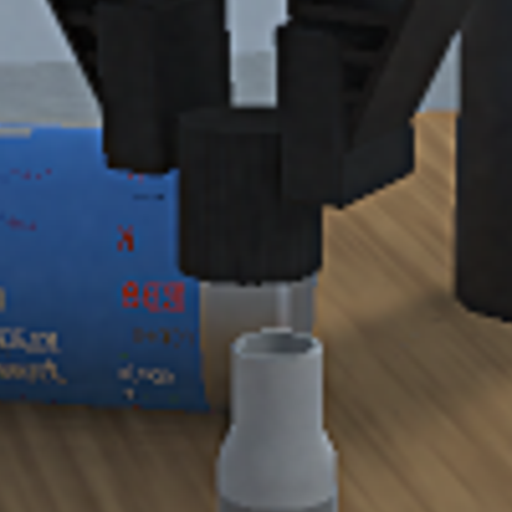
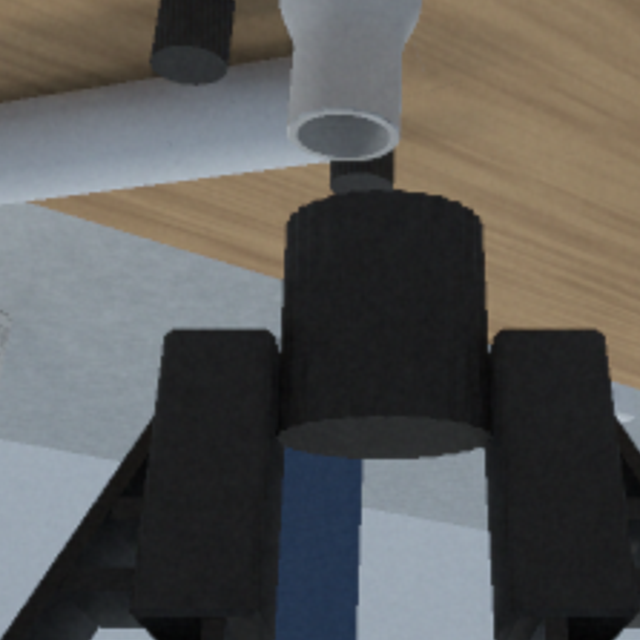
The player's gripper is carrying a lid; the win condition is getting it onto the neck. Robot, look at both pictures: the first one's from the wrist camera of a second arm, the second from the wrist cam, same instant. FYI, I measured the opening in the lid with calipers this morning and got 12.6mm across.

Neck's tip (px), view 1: [277, 344]
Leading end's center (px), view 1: [248, 266]
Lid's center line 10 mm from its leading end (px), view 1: [249, 185]
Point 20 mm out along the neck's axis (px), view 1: [278, 184]
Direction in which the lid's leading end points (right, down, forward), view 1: [-0.05, 0.98, 0.21]
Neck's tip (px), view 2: [343, 136]
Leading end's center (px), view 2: [384, 227]
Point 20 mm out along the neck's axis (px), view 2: [332, 348]
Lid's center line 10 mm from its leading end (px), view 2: [384, 339]
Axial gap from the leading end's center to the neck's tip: 9.1 mm
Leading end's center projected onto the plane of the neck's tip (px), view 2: [387, 136]
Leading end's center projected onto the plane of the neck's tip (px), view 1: [248, 338]
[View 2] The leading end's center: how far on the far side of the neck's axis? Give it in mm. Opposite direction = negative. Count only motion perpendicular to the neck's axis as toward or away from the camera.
-0.4
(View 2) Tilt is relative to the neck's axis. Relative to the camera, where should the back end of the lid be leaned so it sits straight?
Toward the camera
